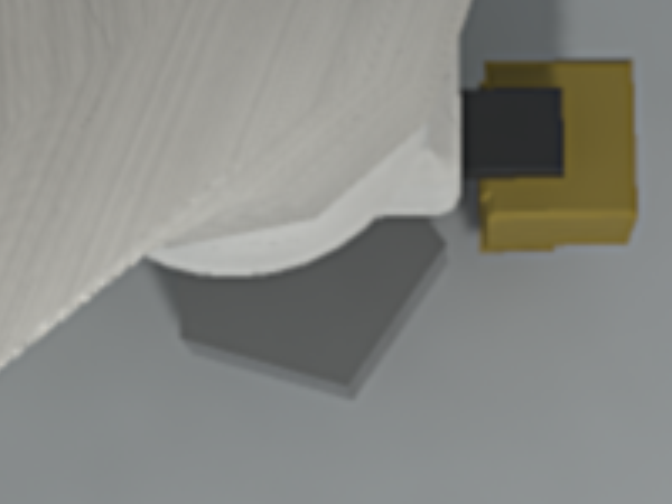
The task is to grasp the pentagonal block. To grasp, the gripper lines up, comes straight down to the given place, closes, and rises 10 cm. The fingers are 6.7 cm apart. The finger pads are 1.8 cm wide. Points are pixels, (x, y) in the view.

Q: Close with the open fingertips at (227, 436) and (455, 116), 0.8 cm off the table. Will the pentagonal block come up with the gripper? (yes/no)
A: yes
